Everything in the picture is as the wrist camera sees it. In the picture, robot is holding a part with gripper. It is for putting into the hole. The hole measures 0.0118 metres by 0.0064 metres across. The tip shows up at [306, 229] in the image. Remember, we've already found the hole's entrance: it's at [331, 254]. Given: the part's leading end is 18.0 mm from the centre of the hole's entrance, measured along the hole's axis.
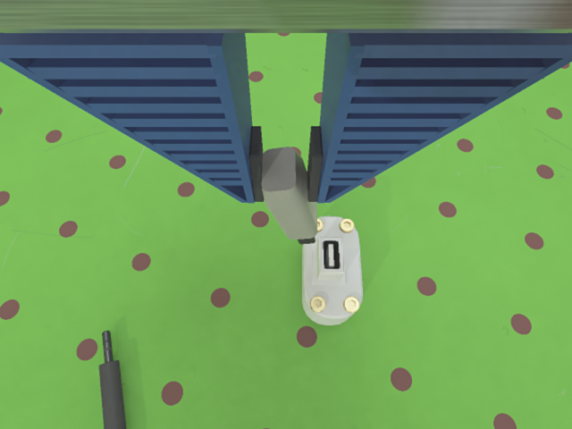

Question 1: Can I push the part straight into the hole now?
Not yet. Swing the part's top 11° to the right and 4° further from the camera, pivoting on its tip. Shift the part 0.0112 m to the right and 0.0007 m nearer to the camera. Then guide it straight in.

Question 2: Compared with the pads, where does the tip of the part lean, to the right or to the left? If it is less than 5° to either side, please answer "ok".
right

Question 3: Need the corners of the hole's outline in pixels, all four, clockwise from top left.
[323, 240], [338, 240], [340, 269], [323, 268]

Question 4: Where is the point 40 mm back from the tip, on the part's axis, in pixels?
[281, 175]

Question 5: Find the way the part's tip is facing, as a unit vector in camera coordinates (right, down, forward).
[0.21, 0.38, 0.90]

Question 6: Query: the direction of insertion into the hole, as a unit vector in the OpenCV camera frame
[0.00, 0.41, 0.91]

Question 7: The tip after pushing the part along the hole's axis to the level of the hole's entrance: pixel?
[304, 245]
